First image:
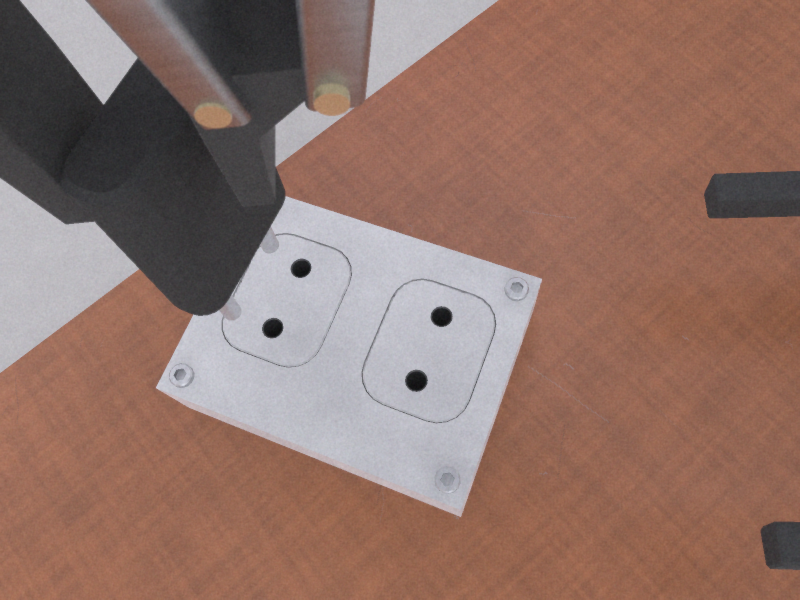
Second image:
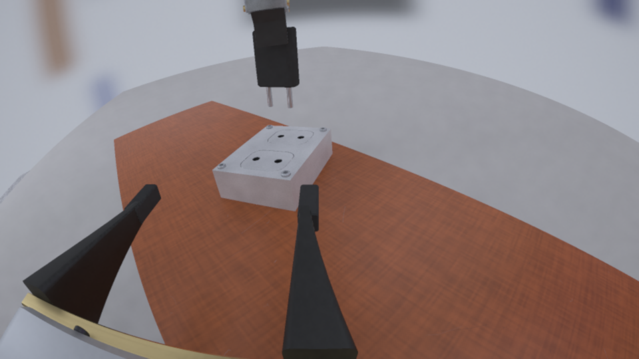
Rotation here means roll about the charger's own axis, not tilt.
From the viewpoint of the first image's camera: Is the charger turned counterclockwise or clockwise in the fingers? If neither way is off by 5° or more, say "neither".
Clockwise

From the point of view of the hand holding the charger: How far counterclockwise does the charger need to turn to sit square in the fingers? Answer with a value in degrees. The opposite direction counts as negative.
27.7
